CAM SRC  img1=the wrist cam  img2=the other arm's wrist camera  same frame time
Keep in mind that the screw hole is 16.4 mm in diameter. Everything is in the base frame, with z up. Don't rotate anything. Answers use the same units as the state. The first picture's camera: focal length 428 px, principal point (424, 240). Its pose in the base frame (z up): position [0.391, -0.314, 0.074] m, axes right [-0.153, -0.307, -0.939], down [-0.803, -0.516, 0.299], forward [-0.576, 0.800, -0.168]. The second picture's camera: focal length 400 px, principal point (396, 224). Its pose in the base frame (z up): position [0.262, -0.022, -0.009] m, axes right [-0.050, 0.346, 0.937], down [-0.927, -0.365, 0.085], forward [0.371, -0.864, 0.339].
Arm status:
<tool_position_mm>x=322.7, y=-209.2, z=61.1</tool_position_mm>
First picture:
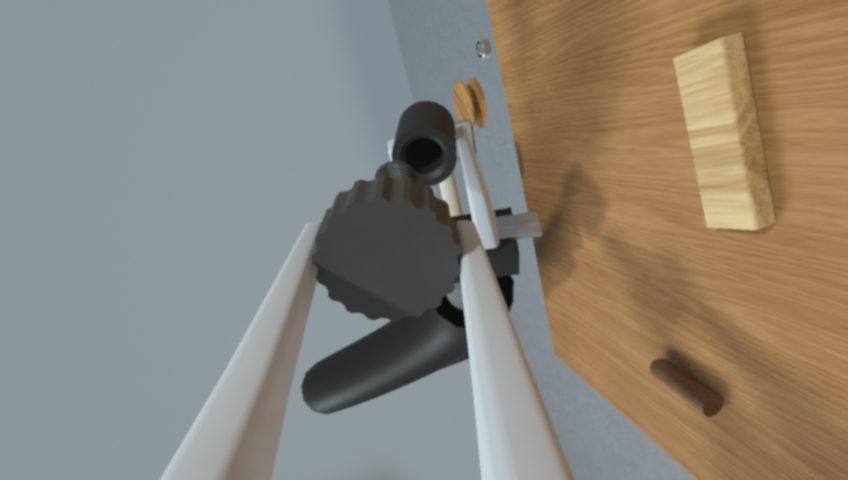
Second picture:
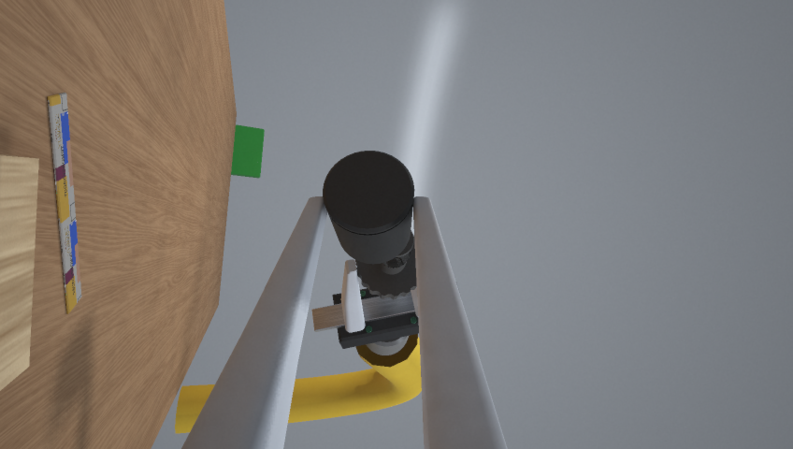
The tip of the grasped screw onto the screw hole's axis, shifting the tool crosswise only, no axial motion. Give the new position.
x=318.3, y=-212.2, z=53.0

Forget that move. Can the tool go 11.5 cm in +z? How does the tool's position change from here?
x=0.0, y=0.0, z=115.0
